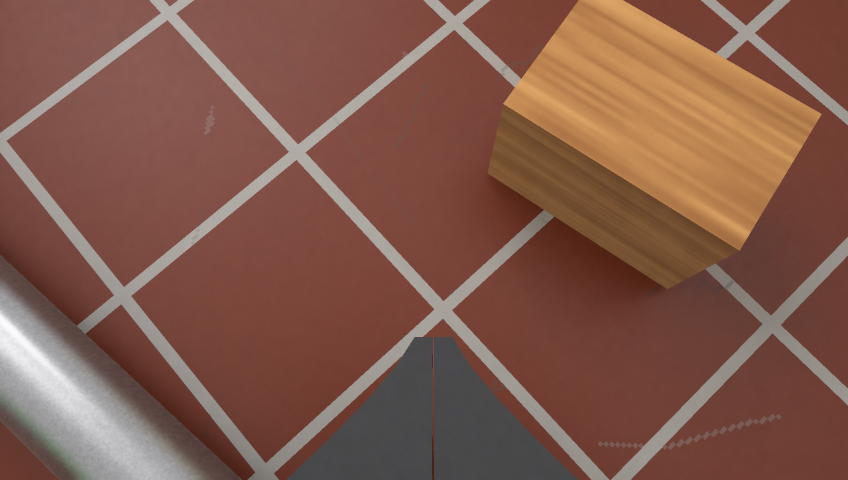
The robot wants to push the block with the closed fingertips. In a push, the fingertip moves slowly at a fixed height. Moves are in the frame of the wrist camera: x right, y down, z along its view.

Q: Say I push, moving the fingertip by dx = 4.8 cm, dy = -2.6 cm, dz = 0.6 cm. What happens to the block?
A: It slides, and turns counterclockwise by about 30° (seen from above).

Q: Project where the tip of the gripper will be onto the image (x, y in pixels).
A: [720, 210]

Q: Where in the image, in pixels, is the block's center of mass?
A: [632, 147]

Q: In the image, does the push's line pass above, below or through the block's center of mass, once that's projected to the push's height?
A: Below it
